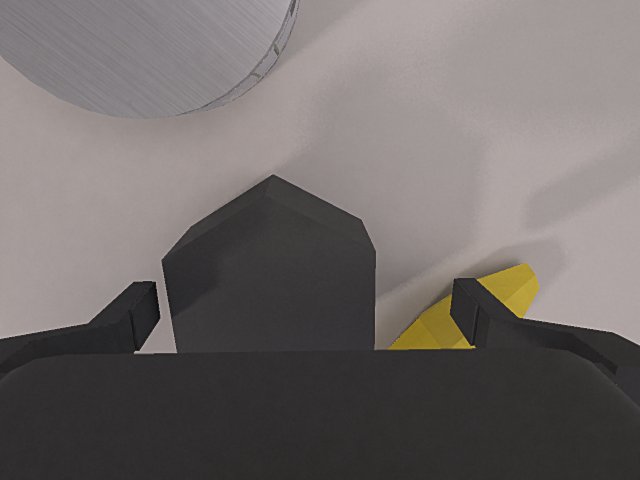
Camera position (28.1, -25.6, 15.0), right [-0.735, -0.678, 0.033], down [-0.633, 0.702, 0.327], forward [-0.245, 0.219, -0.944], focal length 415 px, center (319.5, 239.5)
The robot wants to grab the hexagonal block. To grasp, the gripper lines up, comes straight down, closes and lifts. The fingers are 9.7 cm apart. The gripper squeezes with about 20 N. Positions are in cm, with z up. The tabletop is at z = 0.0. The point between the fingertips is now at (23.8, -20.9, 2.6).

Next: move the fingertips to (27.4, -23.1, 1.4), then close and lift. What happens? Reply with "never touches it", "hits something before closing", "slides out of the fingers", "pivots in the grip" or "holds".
slides out of the fingers
